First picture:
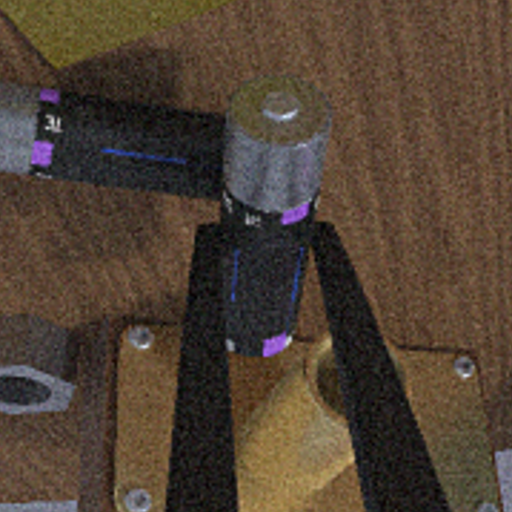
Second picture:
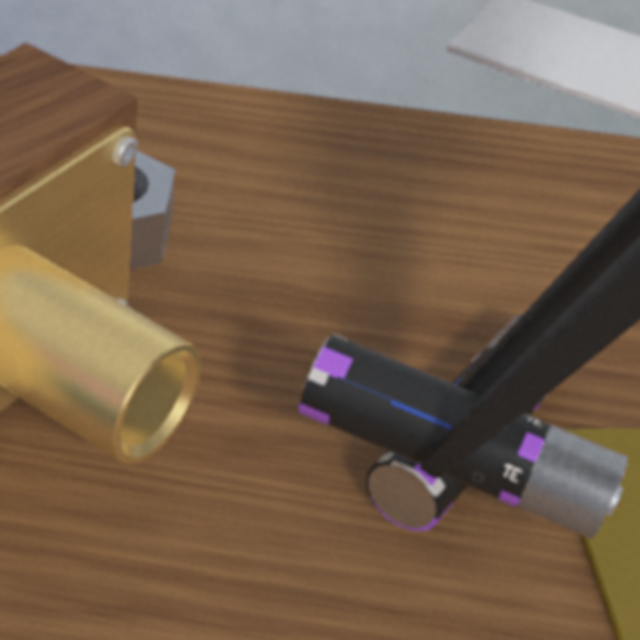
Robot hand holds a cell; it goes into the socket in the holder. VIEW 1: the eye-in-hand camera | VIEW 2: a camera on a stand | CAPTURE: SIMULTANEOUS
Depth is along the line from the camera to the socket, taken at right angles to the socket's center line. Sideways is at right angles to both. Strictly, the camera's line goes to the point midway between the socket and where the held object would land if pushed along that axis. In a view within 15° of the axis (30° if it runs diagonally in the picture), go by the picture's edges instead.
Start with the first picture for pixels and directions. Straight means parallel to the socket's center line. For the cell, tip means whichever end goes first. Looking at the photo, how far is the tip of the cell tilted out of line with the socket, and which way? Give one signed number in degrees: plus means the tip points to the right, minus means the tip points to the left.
15°
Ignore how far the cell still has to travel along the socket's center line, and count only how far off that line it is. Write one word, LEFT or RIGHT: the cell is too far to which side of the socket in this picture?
LEFT
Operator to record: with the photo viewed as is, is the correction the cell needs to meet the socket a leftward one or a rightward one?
Rightward
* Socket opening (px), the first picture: [359, 376]
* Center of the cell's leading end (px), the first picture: [254, 323]
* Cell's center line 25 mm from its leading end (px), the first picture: [263, 252]
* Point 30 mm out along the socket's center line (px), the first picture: [415, 317]
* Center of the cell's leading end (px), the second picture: [315, 372]
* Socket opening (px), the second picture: [159, 404]
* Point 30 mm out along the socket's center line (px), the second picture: [277, 476]
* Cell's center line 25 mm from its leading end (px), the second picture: [425, 419]
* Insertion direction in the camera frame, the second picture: [-0.75, -0.44, 0.49]
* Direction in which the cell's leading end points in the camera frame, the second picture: [-0.88, -0.38, 0.27]
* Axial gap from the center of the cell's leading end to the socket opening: 16.8 mm
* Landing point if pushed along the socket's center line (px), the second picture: [252, 337]
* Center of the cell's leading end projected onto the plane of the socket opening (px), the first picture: [230, 356]
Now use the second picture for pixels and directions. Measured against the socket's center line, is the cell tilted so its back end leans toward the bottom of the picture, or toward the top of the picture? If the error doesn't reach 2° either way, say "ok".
Up
